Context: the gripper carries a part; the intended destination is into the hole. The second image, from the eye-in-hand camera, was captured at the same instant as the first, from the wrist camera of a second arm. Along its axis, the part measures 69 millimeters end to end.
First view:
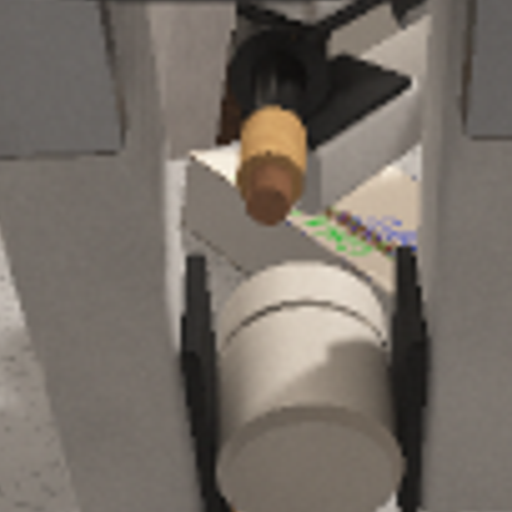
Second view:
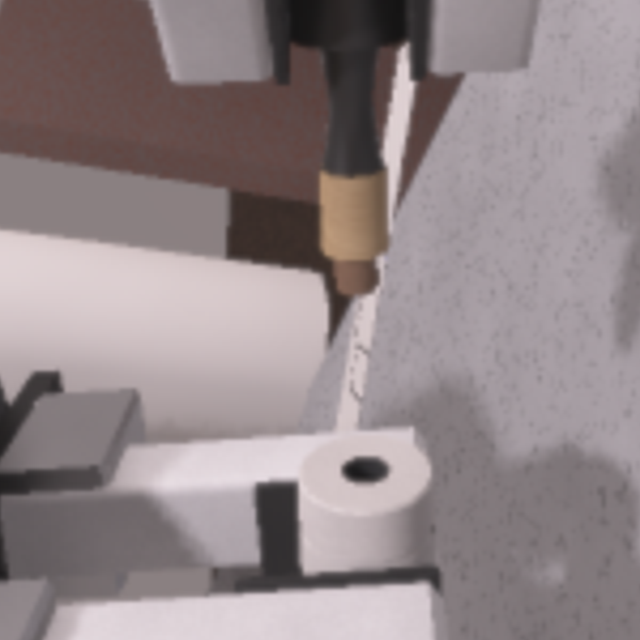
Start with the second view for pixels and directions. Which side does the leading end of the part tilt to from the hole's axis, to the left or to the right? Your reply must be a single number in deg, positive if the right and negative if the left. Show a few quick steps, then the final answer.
Leading end at (357, 287)
30 mm back along its center line: (349, 74)
If it were straight, that would be at (349, 71)
The difference has a component of 0.3 px to the right
At about 7.59 px/mm, that's 0.3 / 7.59 = 0.0 mm
Its rear end leans asin(0.0 / 30) = 0° that way
=> 0
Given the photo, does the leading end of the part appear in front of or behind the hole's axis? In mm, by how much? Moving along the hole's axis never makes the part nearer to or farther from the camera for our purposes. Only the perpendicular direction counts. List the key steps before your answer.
The second view: leading end at (357, 287), hole at (365, 469)
The first view: leading end at (268, 207), hole at (302, 328)
Let g be the gap along the axis, d the offset away from the second view's camera, and s the offset to the right in the second view
s ≈ -0.1 mm
In the second view it looks 22.9 mm out along the axis: 0.85 g + 0.53 d = 22.9
In the first view it looks -3.5 mm across the axis (right is positive): -1.0 d - 0.03 s = -3.5
Solving: g = 24.8 mm, d = 3.5 mm
=> behind, 3.5 mm
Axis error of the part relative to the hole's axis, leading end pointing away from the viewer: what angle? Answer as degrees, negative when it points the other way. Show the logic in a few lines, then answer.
If it were straight, the part would be seen about 68° from end-on
It's seen about 64° from end-on
Its rear end leans 68 - 64 = 4° toward the viewer, so its leading end points away from the viewer
=> 4
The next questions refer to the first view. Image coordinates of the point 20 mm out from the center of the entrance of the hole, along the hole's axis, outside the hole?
(296, 228)
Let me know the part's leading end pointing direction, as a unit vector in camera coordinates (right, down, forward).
[-0.01, 0.72, -0.69]
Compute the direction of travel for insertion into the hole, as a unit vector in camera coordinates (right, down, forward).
[0.05, 0.72, -0.69]
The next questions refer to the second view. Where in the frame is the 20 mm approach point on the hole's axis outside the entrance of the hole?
(360, 331)
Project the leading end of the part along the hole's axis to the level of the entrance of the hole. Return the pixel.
(364, 455)
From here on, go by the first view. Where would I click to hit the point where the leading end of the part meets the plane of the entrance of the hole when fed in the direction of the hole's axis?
(271, 328)
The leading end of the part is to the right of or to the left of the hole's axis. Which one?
left
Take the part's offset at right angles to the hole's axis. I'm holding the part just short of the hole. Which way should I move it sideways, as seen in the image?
Right.
